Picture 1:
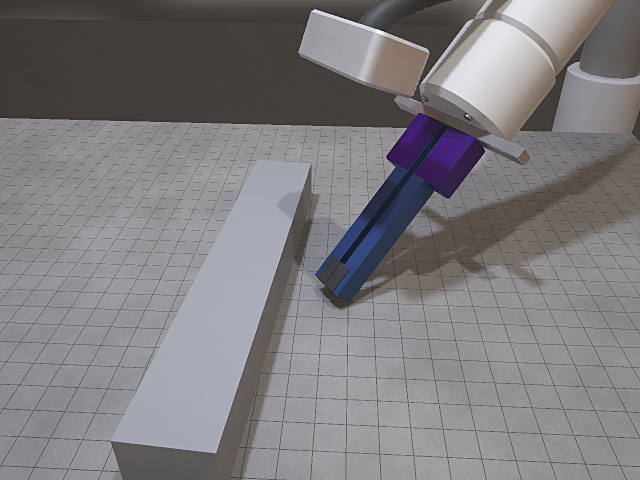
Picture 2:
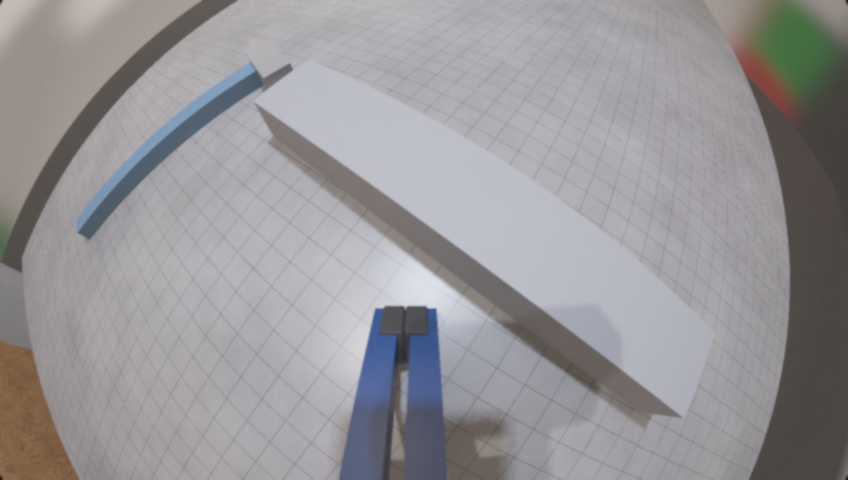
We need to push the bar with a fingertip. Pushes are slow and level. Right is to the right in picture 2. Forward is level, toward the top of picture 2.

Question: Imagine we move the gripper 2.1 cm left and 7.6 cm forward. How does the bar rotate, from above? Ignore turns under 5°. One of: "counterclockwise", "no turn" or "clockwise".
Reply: clockwise

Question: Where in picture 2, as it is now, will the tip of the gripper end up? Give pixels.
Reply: (366, 160)

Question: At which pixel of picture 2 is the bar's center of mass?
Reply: (468, 213)

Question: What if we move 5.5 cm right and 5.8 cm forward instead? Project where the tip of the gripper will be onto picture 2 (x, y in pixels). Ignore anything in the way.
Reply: (526, 191)

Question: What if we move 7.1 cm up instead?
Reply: (379, 270)

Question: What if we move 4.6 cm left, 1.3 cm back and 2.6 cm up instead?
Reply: (263, 344)

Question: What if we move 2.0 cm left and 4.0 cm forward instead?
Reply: (362, 226)
